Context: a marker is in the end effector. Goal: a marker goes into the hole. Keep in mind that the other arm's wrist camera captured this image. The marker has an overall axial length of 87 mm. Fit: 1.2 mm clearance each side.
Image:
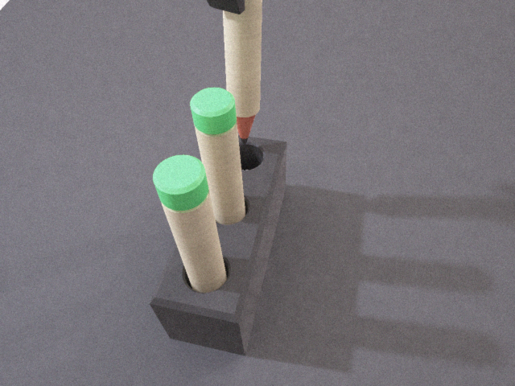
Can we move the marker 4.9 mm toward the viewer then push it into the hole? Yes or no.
No. Swing the marker's tail end 3 degrees to the left and 4 degrees toward the viewer, pivoting on its lower end. Then make that move, and guide it straight in.
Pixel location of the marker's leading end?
x=244, y=144
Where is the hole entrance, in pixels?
x=245, y=155
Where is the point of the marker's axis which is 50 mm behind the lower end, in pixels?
x=242, y=32
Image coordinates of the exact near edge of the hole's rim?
x=246, y=169
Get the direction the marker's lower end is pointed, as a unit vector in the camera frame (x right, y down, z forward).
[-0.01, 0.68, 0.74]
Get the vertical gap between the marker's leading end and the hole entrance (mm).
2.0 mm
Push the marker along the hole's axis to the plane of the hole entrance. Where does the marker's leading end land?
x=244, y=147
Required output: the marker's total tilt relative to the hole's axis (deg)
5 degrees
